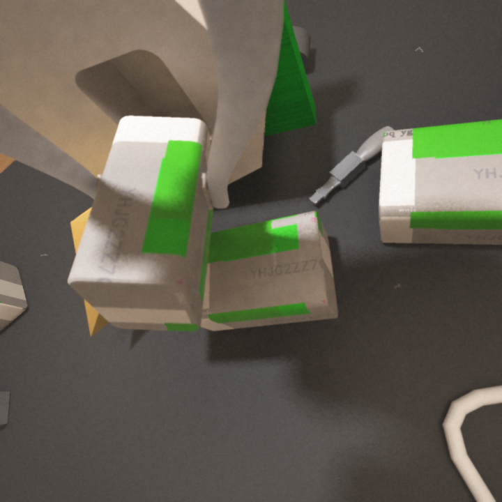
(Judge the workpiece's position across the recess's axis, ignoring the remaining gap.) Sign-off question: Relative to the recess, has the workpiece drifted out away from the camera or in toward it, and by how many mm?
Out away from the camera, 9.4 mm

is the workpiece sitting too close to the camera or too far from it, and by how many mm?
too far from the camera, 9.4 mm

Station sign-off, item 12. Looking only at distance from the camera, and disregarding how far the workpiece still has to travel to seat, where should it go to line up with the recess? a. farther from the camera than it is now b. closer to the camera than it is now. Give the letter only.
b

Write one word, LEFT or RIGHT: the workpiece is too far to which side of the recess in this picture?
RIGHT

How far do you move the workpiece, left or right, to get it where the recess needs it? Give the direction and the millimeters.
14.1 mm left

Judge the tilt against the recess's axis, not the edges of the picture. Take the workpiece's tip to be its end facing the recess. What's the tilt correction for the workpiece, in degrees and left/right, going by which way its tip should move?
2° left

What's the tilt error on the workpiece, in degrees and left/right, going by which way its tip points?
2° right

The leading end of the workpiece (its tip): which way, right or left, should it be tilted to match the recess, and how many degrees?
Left, 2°

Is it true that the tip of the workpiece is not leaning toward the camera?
Yes

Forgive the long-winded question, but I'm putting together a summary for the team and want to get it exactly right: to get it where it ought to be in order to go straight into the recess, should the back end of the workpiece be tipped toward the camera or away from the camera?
Away

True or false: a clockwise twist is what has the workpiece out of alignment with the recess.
True

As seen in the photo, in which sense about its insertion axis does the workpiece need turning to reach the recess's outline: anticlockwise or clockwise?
anticlockwise
